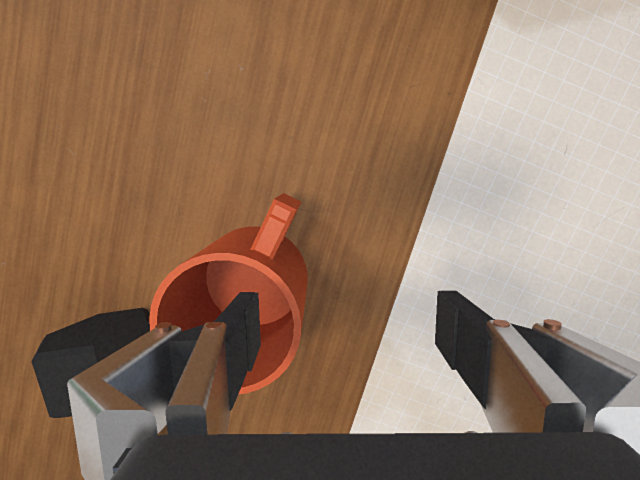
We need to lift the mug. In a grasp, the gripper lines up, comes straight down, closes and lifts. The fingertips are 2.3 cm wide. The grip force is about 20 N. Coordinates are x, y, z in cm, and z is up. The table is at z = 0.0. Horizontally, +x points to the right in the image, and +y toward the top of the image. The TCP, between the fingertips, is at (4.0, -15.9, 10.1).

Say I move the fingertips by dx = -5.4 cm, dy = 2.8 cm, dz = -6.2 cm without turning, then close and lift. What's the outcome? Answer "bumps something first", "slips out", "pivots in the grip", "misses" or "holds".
holds
